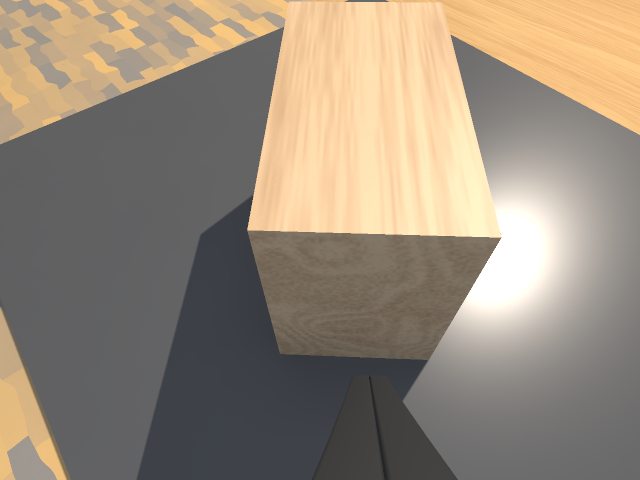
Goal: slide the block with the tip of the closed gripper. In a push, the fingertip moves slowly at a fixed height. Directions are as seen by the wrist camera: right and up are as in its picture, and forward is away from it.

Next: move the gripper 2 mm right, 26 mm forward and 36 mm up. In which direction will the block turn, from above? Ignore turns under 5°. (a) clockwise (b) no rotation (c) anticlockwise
b

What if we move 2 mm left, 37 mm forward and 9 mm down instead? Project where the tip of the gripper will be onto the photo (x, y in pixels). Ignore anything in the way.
(349, 376)

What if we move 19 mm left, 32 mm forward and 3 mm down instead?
(298, 365)

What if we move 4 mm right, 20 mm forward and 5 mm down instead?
(375, 384)

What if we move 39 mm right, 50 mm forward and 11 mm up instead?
(456, 314)

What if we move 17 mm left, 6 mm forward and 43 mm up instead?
(301, 221)

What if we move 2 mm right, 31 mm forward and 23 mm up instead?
(364, 285)

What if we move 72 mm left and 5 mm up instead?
(81, 369)
